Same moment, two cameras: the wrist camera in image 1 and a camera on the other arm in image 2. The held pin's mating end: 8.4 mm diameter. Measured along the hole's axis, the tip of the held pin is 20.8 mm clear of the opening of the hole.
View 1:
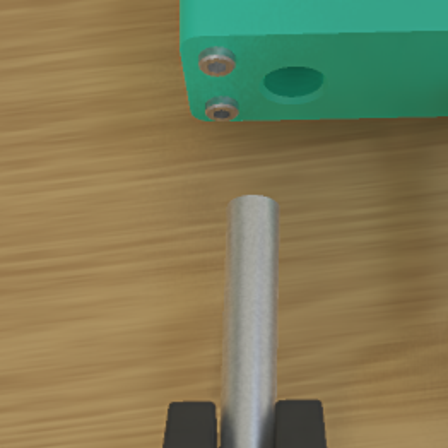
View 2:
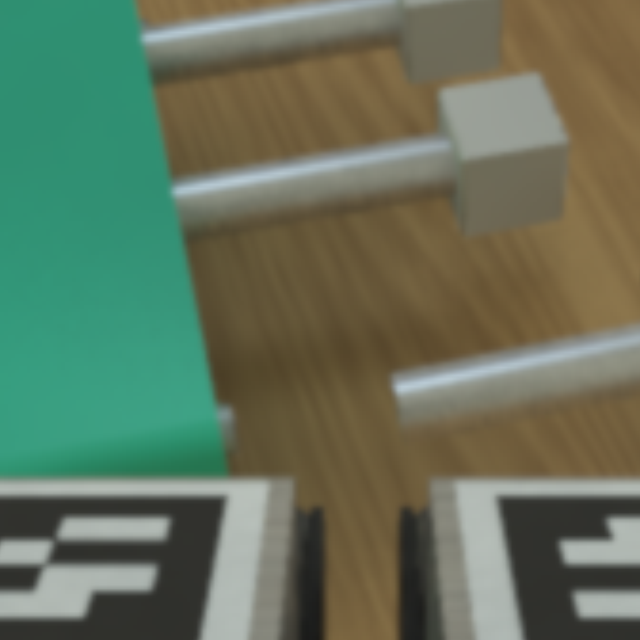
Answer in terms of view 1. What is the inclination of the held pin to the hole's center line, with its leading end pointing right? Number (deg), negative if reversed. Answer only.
2
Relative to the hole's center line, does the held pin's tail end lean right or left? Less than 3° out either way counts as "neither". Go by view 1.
neither
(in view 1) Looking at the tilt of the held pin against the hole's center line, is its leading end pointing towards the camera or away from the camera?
Away
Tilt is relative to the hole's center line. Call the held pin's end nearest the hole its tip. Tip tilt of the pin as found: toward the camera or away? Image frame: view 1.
As found, the tip is tilted 4° away from the camera.
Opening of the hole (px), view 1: (293, 86)
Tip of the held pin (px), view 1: (253, 207)
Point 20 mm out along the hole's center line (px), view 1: (296, 202)
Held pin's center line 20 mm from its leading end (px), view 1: (250, 326)
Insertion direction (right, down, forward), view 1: [-0.01, -0.99, 0.15]
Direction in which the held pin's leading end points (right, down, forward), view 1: [0.02, -0.98, 0.22]
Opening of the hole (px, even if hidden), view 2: (211, 397)
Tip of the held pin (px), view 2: (397, 409)
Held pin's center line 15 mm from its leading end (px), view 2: (524, 383)
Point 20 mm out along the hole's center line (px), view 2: (378, 366)
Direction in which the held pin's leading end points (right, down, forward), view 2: [-0.98, 0.20, -0.03]
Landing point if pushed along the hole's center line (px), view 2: (220, 442)
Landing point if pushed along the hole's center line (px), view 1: (251, 86)
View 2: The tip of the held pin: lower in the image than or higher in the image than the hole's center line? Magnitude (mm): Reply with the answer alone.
5.3 mm lower
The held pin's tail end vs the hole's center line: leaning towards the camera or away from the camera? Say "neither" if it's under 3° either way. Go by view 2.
Towards
